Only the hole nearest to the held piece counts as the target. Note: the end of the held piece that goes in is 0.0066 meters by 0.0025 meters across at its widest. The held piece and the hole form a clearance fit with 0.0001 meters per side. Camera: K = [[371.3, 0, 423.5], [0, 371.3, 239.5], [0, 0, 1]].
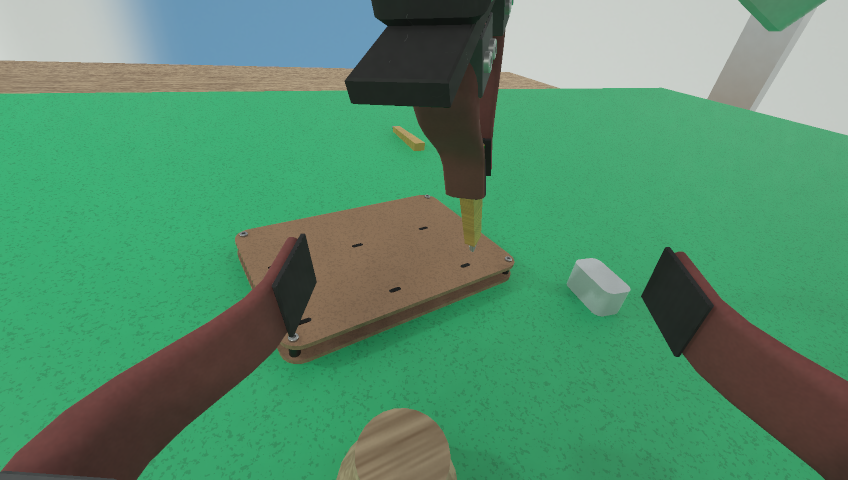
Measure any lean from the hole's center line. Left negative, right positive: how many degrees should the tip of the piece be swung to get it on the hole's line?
-9.4°
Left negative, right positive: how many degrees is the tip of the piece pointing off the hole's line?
9.4°
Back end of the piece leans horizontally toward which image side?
Left
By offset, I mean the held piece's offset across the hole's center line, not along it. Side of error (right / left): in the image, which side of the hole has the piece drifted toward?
Right
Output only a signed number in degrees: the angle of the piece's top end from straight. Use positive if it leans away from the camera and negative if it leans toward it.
-19.5
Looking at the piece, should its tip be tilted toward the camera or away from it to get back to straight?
toward
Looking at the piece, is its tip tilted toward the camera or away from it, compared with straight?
away
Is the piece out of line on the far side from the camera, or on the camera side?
On the far side from the camera, 2.4 mm.
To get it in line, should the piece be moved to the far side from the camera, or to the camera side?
To the camera side, 2.4 mm.
